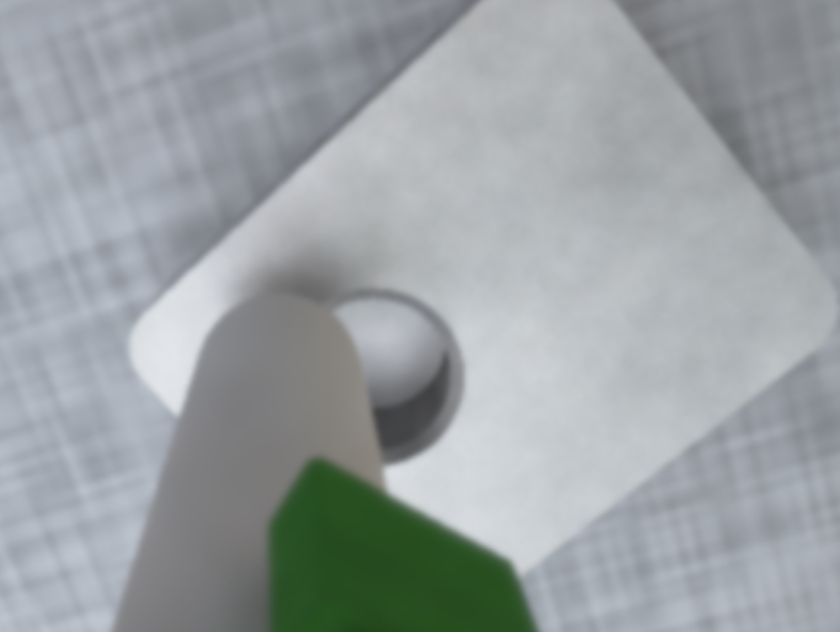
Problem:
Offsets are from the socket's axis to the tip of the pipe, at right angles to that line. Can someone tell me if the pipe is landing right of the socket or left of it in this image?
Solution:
It's landing left of it.
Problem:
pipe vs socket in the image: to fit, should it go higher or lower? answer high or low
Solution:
low
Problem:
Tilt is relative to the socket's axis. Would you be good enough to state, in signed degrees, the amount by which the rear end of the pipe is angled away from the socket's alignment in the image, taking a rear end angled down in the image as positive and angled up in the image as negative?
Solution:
-3°
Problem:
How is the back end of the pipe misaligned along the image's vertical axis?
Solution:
Tilted up
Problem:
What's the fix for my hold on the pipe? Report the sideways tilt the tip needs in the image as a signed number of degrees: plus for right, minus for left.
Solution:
4°
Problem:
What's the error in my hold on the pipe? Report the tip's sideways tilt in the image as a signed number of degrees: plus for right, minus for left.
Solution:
-4°
